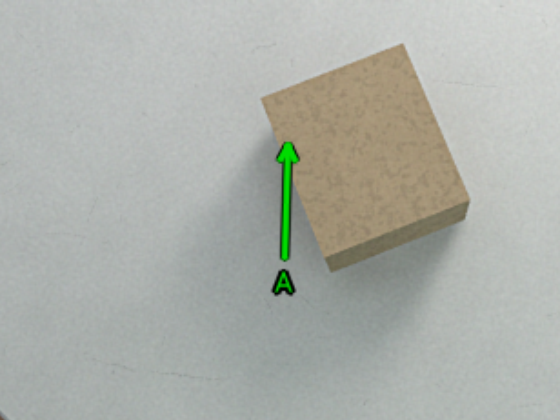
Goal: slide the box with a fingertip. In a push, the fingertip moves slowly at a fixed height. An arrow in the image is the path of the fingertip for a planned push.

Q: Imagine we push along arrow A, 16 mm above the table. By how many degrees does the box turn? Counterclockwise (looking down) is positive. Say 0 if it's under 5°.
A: -14
